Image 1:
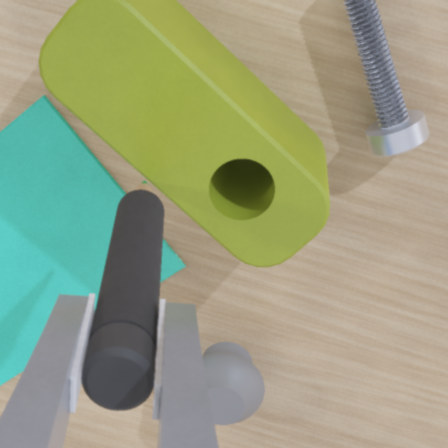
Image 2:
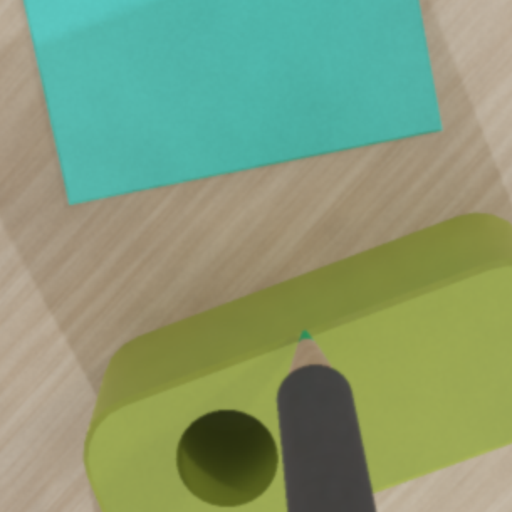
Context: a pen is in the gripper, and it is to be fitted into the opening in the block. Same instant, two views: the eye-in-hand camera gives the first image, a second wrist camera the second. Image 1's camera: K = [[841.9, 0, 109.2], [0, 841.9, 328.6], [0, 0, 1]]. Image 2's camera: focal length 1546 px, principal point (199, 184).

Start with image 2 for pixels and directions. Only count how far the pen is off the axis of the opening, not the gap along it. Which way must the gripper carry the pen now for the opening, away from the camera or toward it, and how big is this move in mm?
Away from the camera, 20.4 mm.
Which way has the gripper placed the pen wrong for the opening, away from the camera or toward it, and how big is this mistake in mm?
Toward the camera, 20.4 mm.
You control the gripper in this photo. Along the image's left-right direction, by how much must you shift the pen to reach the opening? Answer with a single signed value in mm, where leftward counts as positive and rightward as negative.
+13.1 mm
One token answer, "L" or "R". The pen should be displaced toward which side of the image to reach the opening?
L
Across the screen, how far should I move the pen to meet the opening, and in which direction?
13.1 mm to the left
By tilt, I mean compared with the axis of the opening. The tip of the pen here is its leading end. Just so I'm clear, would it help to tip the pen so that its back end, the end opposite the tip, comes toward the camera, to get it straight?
Yes
